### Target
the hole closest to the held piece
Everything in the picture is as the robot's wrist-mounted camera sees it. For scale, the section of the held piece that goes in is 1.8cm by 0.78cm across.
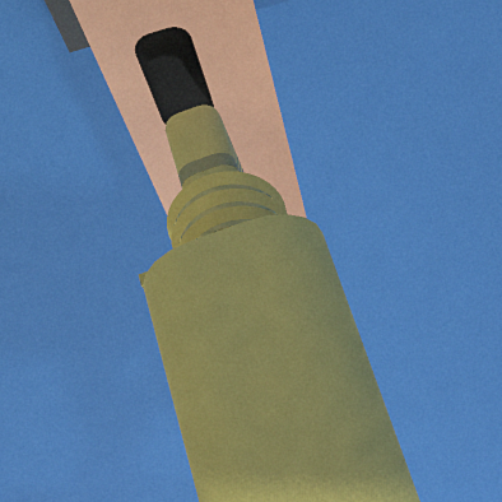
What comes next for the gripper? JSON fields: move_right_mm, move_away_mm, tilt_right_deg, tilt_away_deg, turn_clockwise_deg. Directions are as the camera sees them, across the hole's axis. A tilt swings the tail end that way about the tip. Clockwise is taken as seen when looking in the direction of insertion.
{"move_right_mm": -1.4, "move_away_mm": -1.7, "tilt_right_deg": -2, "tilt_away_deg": -6, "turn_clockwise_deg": 3}

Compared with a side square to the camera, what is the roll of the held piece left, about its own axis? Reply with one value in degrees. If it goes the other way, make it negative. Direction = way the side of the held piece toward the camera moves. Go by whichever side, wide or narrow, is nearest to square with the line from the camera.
5

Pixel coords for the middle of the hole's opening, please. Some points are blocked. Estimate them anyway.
(176, 80)

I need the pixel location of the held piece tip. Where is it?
(204, 147)

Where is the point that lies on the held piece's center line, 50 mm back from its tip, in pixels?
(304, 463)

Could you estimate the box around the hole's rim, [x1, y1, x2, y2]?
[135, 27, 213, 127]

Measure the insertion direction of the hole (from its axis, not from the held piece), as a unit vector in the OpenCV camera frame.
[-0.26, -0.83, 0.49]

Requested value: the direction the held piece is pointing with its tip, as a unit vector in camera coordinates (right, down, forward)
[-0.30, -0.87, 0.39]

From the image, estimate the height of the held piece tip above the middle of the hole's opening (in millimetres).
13 mm

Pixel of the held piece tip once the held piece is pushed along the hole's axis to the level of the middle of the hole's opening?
(187, 86)

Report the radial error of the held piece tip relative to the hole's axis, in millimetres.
2 mm
